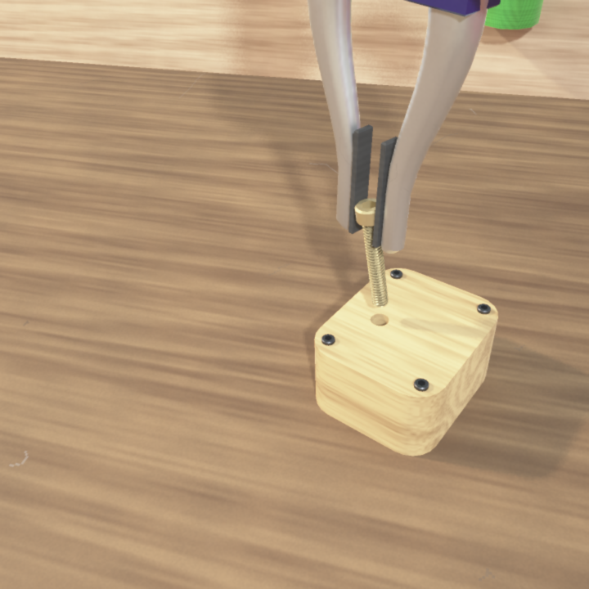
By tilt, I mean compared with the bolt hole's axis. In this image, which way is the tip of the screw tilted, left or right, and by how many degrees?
Right, 8 degrees

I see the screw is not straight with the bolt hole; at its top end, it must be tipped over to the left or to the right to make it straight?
It must be tipped to the right.

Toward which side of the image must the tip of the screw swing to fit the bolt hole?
Left
